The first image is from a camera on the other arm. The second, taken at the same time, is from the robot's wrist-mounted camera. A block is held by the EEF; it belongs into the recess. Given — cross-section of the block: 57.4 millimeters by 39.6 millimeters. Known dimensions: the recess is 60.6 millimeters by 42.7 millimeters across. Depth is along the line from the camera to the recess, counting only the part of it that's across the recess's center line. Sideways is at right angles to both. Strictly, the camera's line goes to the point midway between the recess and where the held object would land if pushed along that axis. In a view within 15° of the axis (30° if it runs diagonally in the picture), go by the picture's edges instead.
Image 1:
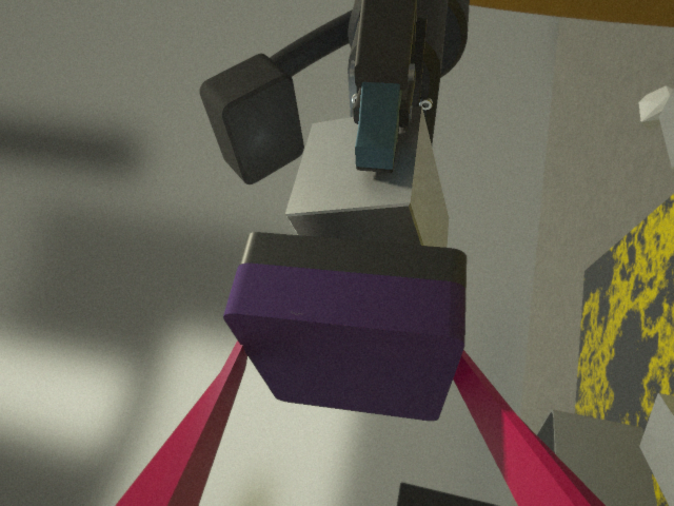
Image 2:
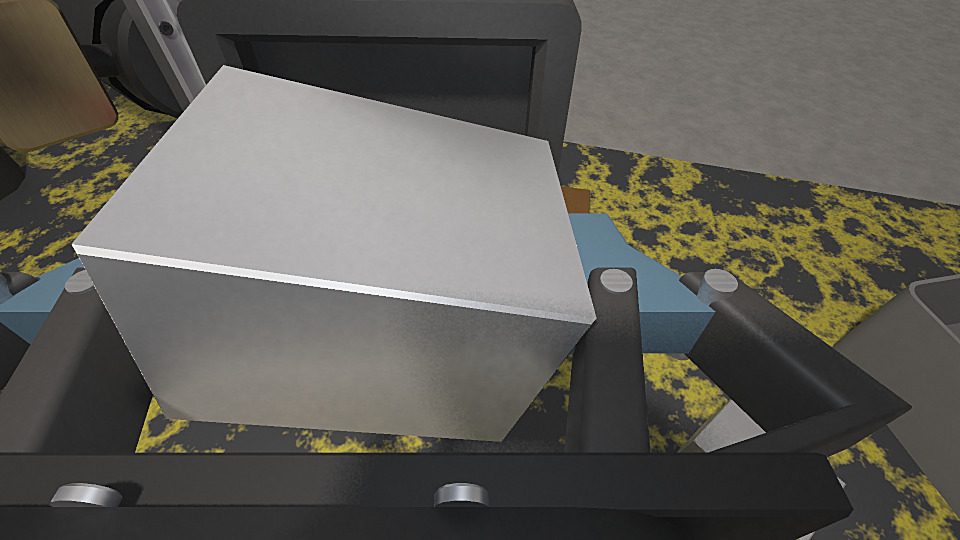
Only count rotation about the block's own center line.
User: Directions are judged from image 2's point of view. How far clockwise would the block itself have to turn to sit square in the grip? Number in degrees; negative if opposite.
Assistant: -15

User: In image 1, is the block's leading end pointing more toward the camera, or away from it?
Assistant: toward
